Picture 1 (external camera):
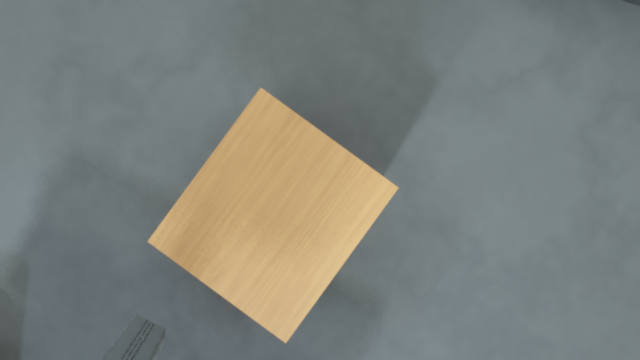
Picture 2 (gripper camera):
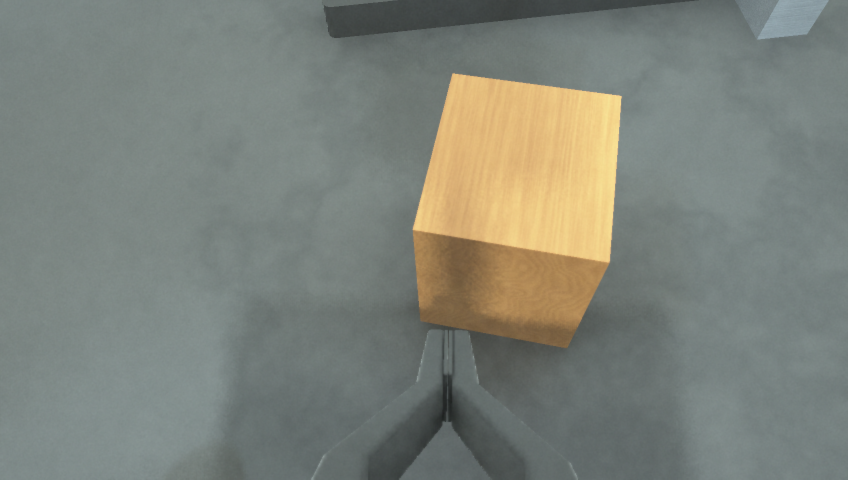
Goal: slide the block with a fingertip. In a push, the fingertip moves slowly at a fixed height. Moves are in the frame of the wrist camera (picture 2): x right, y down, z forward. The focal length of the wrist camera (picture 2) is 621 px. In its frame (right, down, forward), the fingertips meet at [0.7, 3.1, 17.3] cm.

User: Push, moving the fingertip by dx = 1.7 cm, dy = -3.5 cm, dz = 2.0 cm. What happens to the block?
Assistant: It slides along with almost no turn.

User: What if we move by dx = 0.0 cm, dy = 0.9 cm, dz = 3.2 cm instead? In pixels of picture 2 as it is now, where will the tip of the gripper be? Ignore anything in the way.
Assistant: [444, 362]

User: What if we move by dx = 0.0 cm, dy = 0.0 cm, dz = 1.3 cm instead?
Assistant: [446, 343]
